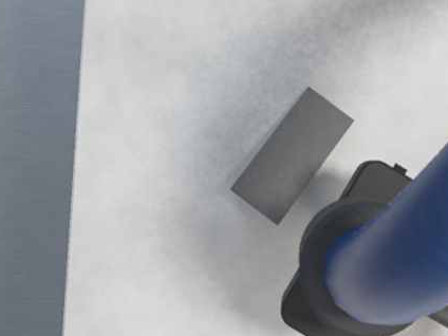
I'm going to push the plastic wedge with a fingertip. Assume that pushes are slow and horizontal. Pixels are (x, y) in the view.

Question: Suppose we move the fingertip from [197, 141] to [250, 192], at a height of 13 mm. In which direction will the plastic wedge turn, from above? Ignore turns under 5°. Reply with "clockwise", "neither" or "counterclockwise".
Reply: counterclockwise
